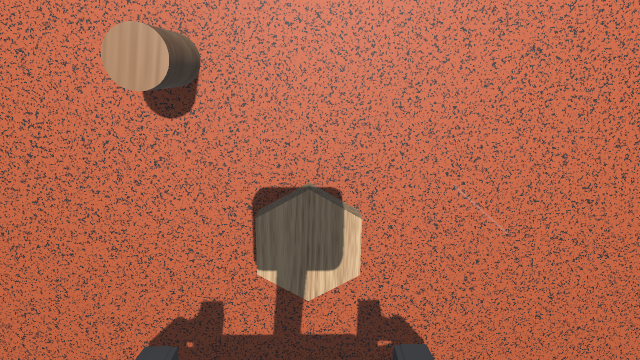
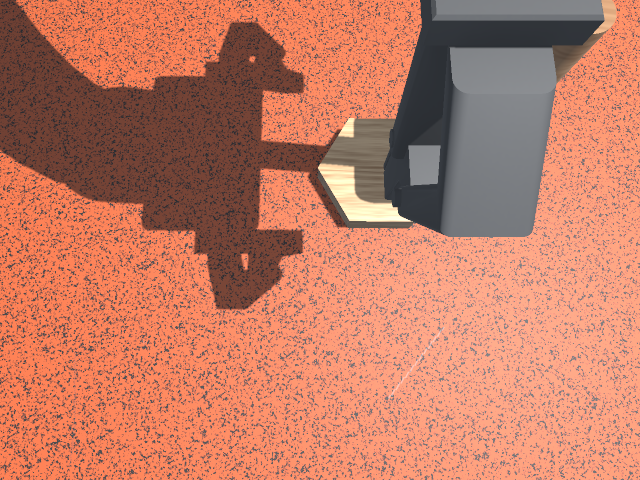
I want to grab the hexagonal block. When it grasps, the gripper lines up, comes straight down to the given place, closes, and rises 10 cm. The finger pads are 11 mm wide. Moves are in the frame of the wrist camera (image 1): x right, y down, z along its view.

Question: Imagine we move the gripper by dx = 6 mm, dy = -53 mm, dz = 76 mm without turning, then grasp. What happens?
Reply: It slips out as the fingers close.

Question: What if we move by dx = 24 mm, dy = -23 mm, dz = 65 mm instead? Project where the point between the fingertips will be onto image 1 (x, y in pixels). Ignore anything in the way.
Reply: (344, 258)

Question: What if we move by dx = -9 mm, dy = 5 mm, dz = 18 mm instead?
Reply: (267, 351)

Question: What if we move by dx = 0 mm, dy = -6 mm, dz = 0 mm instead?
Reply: (286, 341)

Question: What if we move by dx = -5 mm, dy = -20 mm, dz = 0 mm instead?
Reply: (271, 303)
